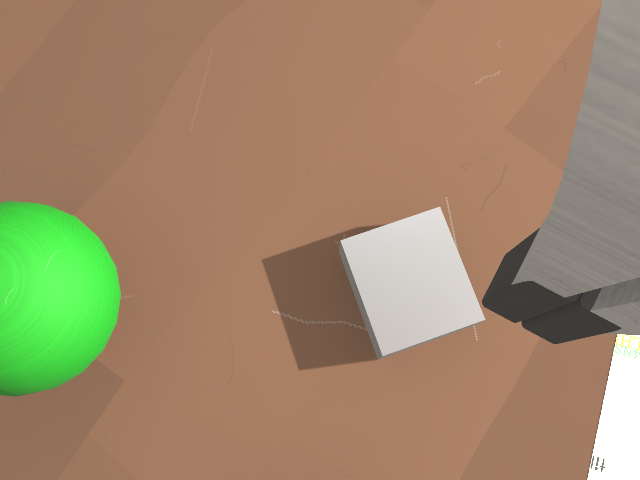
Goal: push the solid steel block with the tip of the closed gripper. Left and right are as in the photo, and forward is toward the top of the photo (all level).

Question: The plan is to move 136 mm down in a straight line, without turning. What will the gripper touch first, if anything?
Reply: Nothing
